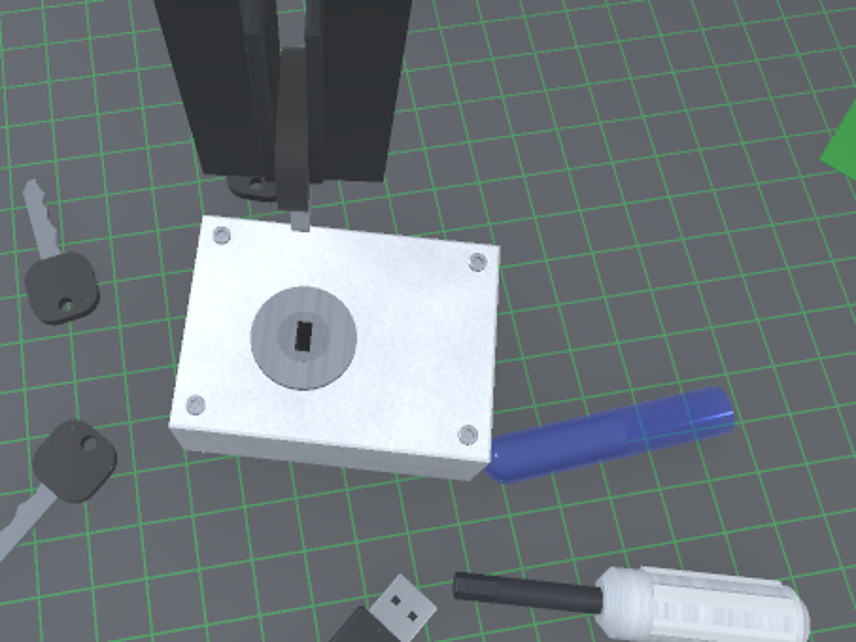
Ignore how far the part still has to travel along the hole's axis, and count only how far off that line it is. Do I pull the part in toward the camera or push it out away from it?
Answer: Push it out away from the camera, 4.1 mm.
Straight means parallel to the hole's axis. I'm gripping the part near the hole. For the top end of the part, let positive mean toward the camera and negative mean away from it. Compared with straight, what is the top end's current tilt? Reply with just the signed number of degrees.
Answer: 3
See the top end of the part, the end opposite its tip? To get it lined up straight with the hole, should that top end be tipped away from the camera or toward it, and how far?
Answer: Away from the camera, 3 degrees.
